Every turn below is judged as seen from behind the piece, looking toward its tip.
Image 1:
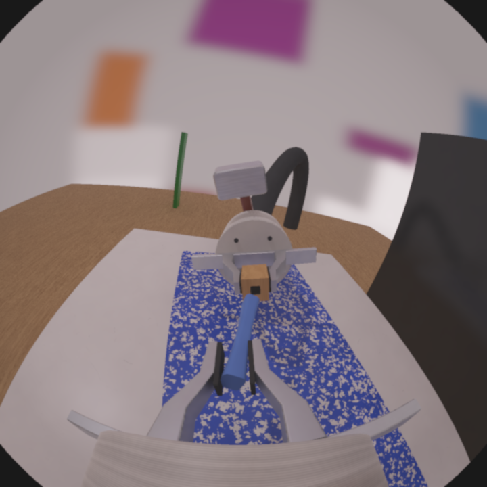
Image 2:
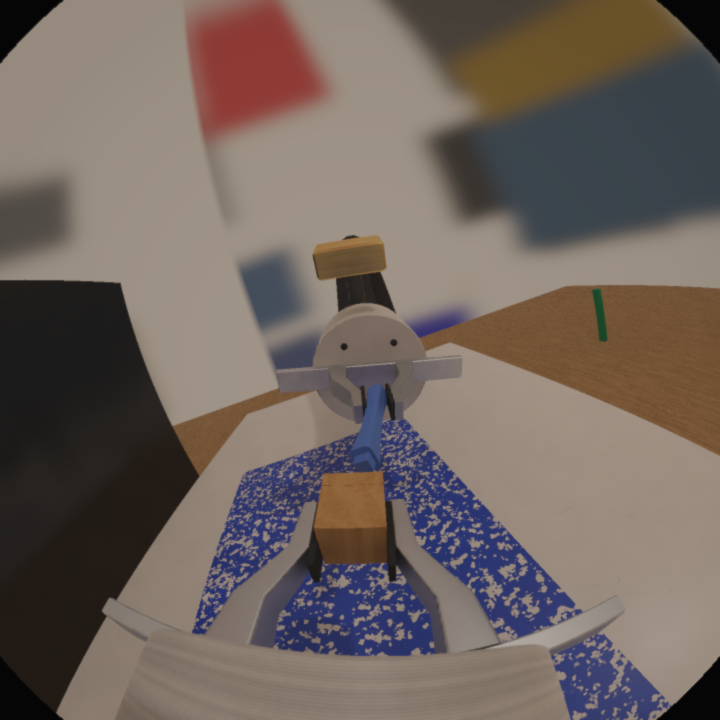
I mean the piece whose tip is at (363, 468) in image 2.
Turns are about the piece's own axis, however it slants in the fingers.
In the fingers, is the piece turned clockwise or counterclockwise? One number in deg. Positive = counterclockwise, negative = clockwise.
-23
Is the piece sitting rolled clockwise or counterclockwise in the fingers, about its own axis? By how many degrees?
Clockwise, 23°
